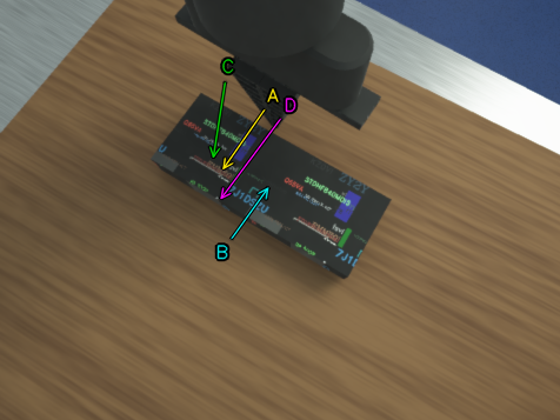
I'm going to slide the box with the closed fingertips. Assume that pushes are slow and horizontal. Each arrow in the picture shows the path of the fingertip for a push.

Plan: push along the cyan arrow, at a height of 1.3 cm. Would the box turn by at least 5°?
No
